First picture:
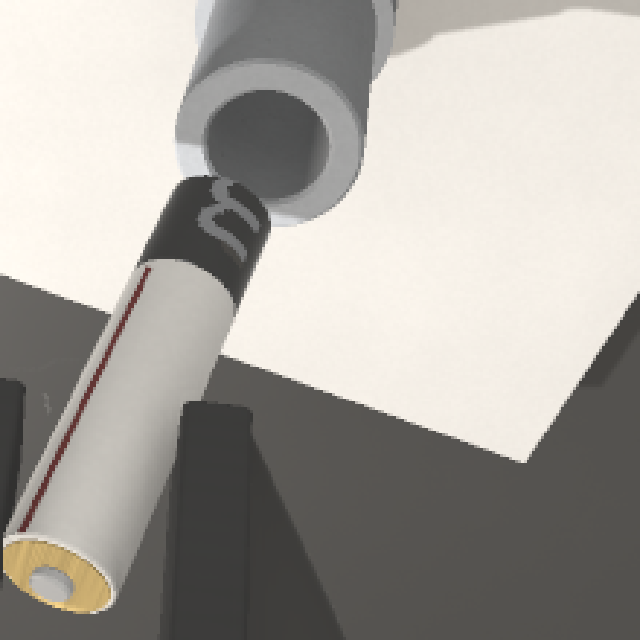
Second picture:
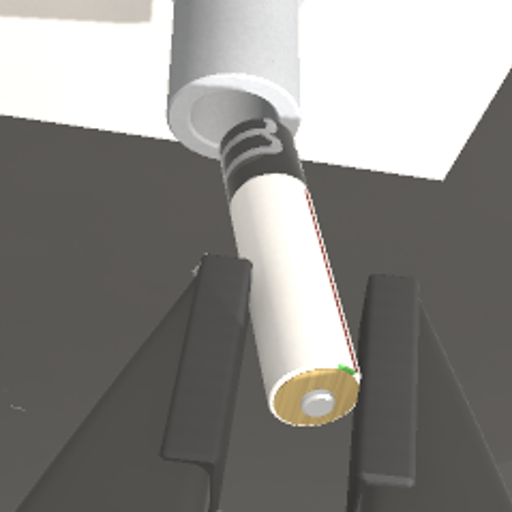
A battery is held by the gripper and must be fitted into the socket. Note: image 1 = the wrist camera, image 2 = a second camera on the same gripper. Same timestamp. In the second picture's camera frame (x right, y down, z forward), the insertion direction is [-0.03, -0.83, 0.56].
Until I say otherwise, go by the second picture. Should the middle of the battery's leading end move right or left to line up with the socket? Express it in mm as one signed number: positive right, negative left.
-3.3
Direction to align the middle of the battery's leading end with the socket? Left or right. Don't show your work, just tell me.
Left
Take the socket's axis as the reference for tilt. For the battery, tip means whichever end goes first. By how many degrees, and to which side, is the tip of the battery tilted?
8.6° to the left
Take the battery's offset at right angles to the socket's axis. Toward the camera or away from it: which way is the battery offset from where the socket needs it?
Toward
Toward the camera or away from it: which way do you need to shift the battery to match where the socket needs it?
Away
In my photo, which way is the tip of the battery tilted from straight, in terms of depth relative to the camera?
Away from the camera
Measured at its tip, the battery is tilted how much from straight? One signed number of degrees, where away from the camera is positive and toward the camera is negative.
+13.4°
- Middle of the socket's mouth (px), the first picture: [267, 148]
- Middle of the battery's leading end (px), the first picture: [220, 213]
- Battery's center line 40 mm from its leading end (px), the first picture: [72, 537]
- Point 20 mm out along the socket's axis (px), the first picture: [244, 255]
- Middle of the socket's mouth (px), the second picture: [233, 121]
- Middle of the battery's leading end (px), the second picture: [256, 147]
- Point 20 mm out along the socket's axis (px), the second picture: [230, 236]
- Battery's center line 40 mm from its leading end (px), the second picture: [310, 370]
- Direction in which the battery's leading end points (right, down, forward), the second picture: [-0.19, -0.67, 0.72]
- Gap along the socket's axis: 7.8 mm
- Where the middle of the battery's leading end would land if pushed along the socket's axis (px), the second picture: [257, 104]
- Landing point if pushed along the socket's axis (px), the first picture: [230, 174]
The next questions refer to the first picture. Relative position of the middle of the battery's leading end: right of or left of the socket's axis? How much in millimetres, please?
Left, 3.1 mm
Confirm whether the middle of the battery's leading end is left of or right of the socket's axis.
Left
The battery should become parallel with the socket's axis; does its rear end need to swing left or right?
Right
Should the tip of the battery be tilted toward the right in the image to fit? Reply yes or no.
no
